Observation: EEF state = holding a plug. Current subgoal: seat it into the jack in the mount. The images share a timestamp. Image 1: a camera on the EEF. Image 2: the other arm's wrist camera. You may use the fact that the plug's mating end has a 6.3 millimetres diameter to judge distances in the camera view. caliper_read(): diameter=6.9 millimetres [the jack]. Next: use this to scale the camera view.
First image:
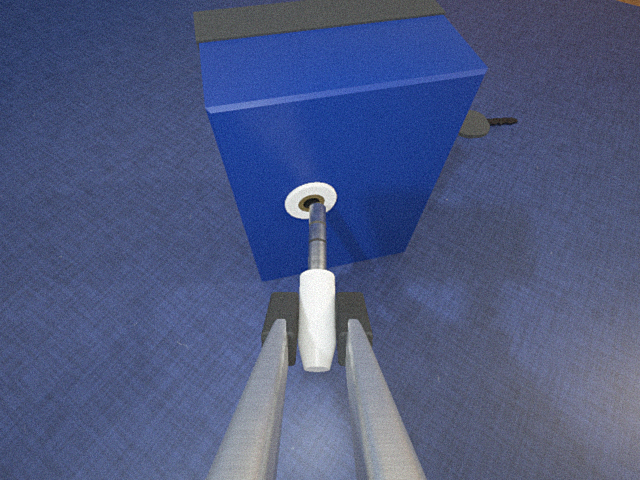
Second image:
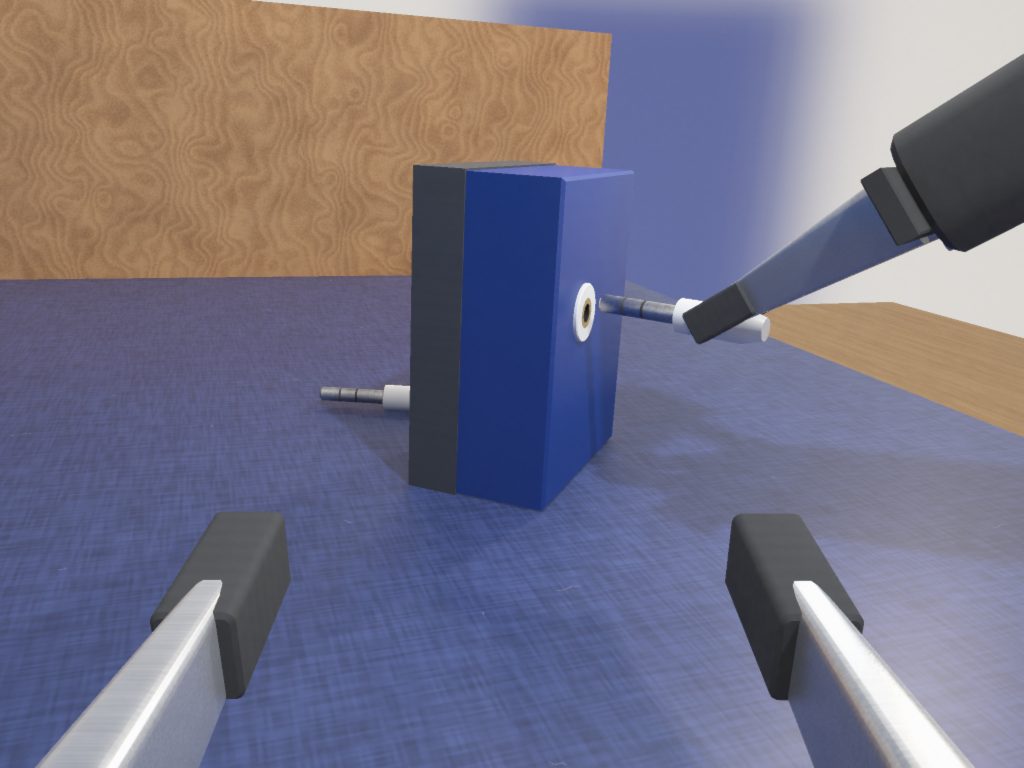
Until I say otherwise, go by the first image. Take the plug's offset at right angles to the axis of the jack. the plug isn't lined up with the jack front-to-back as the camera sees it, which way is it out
forward, toward the camera
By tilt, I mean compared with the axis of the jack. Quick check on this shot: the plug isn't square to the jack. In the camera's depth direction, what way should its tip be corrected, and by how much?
Toward the camera, 3°
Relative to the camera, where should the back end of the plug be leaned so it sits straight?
Away from the camera
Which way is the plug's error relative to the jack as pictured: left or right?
Right
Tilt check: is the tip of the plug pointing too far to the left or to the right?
right
